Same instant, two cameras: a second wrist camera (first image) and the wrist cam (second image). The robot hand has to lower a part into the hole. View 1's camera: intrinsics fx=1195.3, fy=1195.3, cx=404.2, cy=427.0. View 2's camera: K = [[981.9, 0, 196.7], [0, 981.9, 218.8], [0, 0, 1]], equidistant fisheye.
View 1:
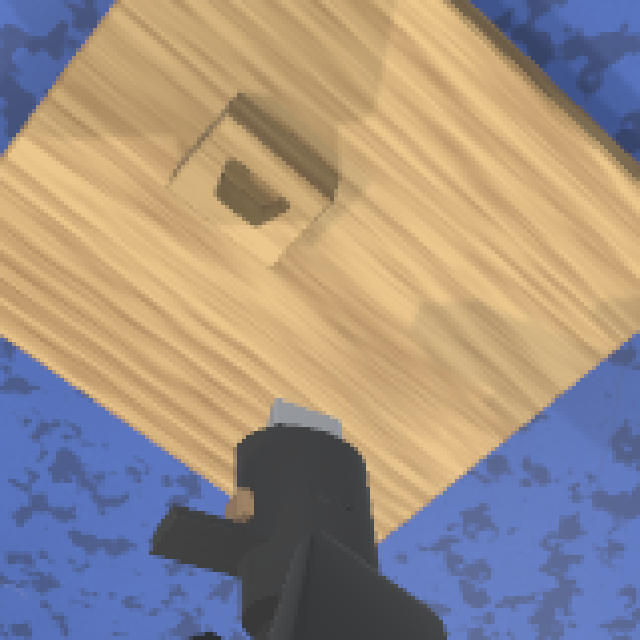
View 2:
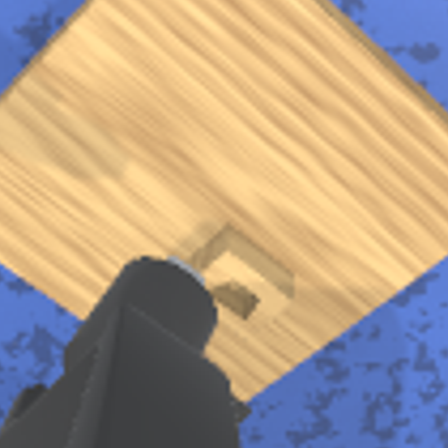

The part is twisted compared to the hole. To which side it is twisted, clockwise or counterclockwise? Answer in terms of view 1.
Counterclockwise
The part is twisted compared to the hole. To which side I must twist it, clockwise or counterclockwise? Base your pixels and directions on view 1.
Clockwise
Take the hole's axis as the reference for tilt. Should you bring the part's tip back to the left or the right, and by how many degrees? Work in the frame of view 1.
The right, 14°
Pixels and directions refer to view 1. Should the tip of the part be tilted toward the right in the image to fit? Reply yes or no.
yes
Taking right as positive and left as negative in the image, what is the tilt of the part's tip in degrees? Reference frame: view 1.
-14°
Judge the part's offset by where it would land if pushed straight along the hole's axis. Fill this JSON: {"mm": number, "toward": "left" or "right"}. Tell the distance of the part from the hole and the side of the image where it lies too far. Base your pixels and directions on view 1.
{"mm": 13.2, "toward": "right"}
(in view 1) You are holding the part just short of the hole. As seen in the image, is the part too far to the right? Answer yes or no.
Yes
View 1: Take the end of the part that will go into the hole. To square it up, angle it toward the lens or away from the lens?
Away from the lens
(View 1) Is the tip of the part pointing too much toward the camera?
Yes
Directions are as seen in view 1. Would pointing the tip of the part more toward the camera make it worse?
Yes
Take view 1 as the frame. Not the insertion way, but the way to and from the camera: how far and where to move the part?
15.1 mm closer to the camera
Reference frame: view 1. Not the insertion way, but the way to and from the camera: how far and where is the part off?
15.1 mm too far from the camera
